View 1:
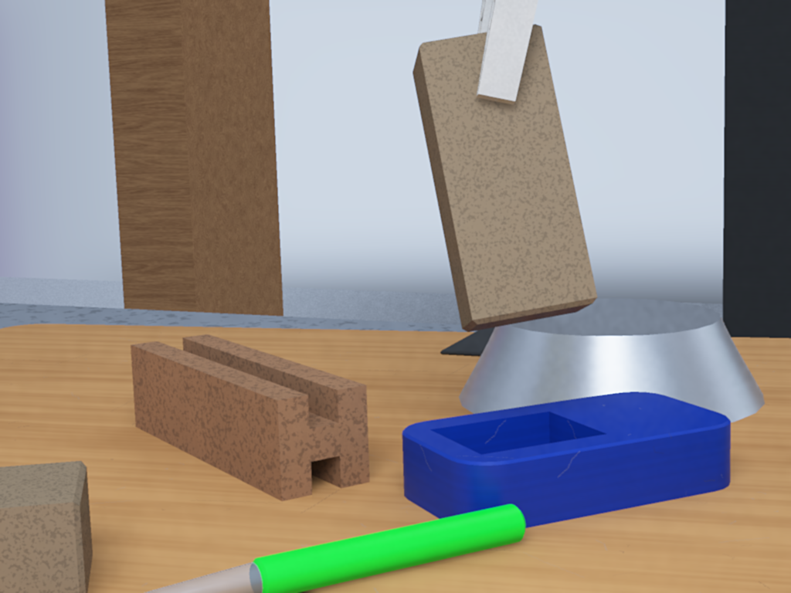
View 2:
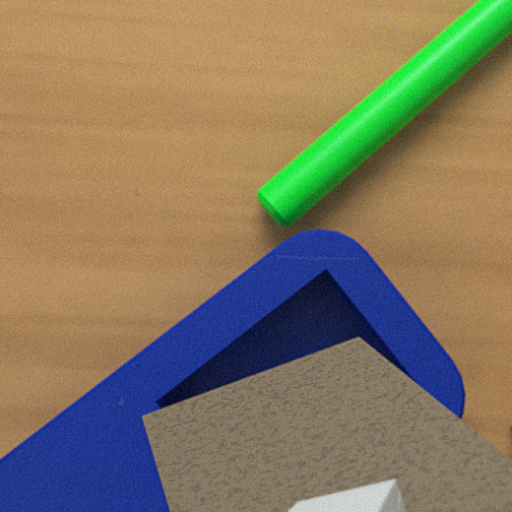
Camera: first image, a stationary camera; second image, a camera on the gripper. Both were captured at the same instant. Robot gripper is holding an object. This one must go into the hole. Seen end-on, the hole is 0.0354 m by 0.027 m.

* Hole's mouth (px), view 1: (517, 431)
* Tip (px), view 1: (528, 318)
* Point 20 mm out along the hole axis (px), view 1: (515, 353)
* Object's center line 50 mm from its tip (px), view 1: (490, 125)
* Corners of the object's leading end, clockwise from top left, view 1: (467, 332), (477, 324), (592, 303), (576, 312)
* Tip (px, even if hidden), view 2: (275, 446)
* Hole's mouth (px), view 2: (292, 397)
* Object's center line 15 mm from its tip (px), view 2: (299, 484)
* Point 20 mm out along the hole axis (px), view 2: (293, 406)
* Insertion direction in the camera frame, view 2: [-0.15, 0.10, 0.98]
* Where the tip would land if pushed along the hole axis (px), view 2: (276, 427)
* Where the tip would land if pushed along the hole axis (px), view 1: (530, 427)

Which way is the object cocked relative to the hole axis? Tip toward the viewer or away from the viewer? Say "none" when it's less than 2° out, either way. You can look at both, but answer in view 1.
Toward

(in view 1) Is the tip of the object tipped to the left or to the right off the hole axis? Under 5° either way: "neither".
Right

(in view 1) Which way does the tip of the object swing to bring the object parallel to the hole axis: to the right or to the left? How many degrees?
Left, 10°

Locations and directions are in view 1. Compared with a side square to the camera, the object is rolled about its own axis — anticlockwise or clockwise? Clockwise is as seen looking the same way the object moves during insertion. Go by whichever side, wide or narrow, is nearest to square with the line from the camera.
Anticlockwise

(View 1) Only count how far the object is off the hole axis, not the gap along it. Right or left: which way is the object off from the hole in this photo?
It's off to the right.

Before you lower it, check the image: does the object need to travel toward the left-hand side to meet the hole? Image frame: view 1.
Yes

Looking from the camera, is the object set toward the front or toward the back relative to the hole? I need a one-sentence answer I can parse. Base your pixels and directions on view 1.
It is set toward the back.

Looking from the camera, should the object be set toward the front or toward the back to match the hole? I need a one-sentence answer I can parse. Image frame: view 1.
It should be set toward the front.

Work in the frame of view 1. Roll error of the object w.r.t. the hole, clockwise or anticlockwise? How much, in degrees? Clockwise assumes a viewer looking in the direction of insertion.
Clockwise, 20°

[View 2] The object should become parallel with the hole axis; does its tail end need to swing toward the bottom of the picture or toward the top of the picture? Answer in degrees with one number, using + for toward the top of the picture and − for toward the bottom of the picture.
12

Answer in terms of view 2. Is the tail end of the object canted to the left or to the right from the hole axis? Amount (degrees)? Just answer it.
Right, 12°

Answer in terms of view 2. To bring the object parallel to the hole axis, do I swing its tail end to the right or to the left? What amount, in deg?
Left, 12°
